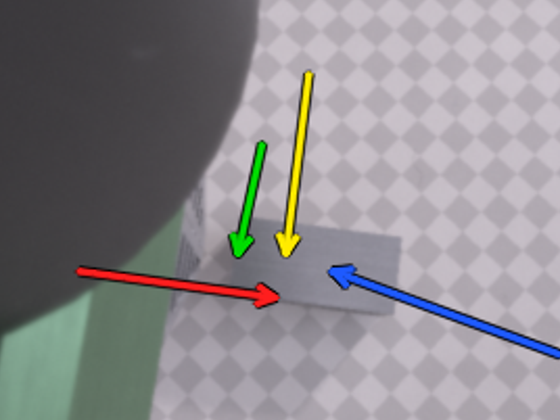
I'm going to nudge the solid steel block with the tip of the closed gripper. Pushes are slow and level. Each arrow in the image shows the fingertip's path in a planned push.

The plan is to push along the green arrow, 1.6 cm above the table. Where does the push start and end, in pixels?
From (262, 144) to (238, 253)

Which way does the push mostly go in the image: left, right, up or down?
down

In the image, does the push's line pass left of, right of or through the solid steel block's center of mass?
Left of it

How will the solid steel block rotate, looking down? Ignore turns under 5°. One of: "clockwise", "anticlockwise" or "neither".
anticlockwise
